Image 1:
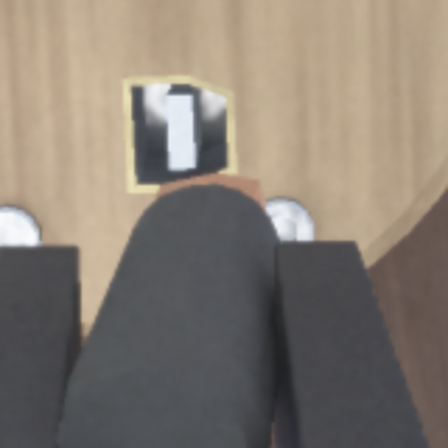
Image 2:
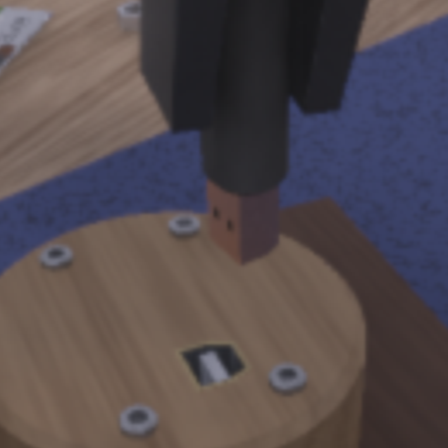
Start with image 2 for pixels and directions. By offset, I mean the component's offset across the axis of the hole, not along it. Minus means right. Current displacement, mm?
-5 mm
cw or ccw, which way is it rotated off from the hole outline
ccw
